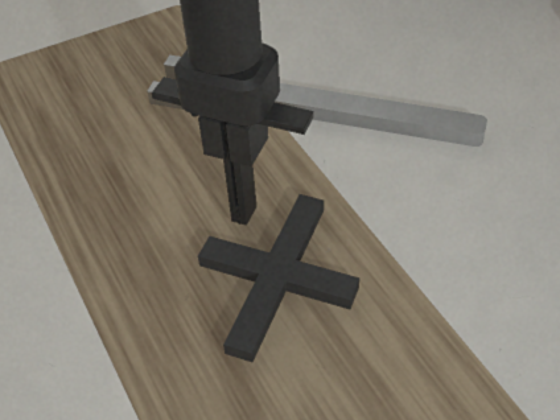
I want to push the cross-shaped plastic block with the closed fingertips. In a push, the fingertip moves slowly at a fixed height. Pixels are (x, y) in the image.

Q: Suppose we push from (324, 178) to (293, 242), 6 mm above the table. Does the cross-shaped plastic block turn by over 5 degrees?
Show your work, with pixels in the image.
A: In the image, it goes mostly down.
The center of mass is at (277, 271).
The push's line passes through the center of mass.
Pushing down, through the center of mass, slides it with almost no turn.
Answer: No
